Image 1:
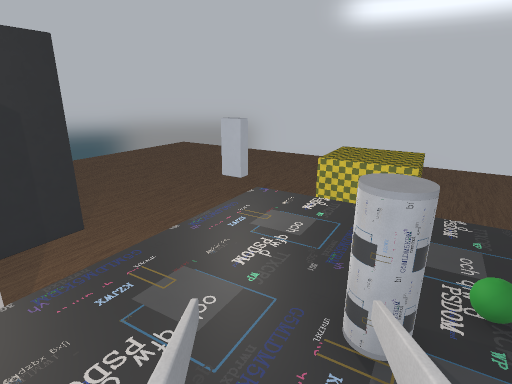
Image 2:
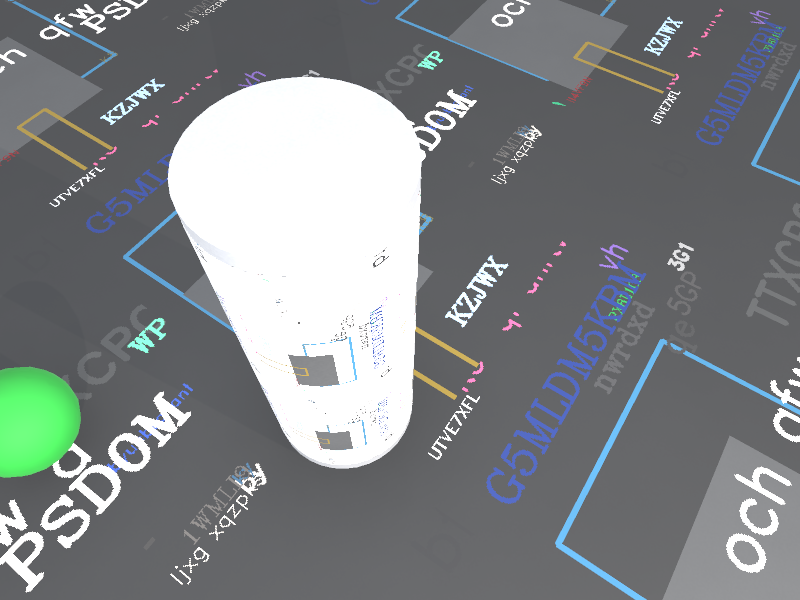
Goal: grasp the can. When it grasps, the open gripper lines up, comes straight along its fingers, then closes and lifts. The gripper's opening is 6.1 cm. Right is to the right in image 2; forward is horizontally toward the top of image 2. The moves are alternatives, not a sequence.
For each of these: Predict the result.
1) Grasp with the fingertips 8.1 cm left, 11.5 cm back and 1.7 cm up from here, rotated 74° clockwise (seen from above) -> It slips out as the fingers close.
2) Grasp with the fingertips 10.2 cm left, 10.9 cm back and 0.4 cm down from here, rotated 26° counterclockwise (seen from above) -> It's held firmly, and lifts cleanly.
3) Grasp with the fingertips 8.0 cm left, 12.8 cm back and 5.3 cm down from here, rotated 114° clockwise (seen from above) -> It slips out as the fingers close.
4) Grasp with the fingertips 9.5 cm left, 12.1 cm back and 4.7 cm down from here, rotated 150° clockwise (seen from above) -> It's held firmly, and lifts cleanly.
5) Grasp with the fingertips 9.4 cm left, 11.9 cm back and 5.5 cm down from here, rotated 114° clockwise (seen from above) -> It's held firmly, and lifts cleanly.
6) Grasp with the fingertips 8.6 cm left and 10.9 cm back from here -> A finger hits the can on the way in.
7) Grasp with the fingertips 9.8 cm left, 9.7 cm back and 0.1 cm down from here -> It slips out as the fingers close.
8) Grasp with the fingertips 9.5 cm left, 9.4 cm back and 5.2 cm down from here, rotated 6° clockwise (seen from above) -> It slips out as the fingers close.
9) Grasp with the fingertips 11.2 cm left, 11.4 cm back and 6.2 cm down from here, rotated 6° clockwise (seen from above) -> A finger hits the can on the way in.
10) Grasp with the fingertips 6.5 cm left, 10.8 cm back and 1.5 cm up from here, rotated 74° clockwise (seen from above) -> The fingers miss it, and close on air.
